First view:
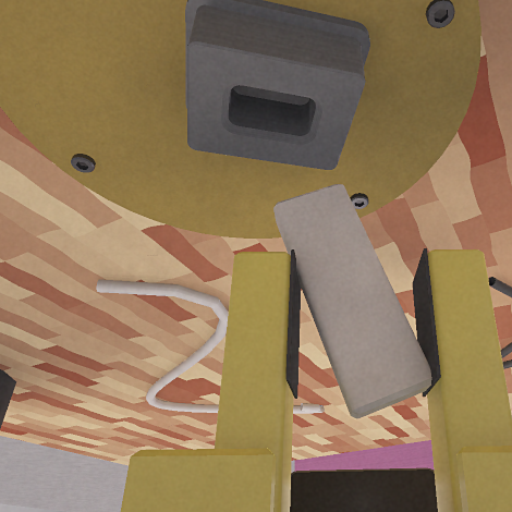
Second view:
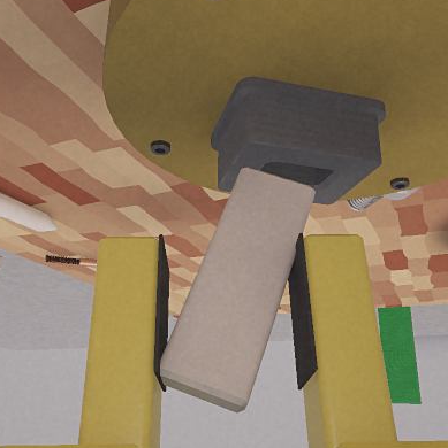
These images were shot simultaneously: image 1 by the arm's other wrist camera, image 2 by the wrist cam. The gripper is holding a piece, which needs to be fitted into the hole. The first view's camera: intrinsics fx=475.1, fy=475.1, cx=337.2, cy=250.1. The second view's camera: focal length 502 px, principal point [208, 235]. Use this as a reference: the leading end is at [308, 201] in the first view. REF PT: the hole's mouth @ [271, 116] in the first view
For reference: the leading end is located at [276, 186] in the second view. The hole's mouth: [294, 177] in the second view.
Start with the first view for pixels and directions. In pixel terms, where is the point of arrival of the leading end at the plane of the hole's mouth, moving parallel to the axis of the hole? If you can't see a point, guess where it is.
[308, 169]

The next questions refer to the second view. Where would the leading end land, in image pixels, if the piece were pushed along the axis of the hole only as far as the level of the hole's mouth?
[275, 144]

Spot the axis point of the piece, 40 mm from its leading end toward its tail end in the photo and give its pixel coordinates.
[210, 364]

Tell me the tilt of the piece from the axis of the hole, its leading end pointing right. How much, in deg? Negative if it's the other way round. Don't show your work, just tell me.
17

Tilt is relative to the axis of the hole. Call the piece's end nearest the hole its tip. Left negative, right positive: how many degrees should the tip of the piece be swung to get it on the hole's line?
-17°

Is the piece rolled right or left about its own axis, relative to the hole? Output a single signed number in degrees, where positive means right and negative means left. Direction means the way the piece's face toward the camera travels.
-15

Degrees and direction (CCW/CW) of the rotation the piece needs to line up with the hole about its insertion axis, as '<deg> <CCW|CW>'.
15 CW

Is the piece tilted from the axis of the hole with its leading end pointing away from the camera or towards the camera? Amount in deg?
Away, 12°

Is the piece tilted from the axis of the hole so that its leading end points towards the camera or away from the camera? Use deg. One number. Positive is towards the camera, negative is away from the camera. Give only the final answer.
-12

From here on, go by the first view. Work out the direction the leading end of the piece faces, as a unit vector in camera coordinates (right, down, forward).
[-0.37, -0.84, 0.41]

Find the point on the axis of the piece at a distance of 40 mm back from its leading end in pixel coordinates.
[382, 373]

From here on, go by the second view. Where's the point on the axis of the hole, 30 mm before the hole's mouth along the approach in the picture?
[299, 297]

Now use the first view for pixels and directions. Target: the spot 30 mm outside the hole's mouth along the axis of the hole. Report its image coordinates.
[264, 232]

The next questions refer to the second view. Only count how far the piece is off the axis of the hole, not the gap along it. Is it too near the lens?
Yes

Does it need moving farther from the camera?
Yes.

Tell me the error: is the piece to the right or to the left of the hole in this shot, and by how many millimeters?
To the left, 4.1 millimeters

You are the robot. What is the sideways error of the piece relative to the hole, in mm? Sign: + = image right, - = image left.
-4.1 mm

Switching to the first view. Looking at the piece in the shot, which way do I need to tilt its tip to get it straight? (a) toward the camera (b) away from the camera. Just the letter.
b

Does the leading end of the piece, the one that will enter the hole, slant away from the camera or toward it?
toward
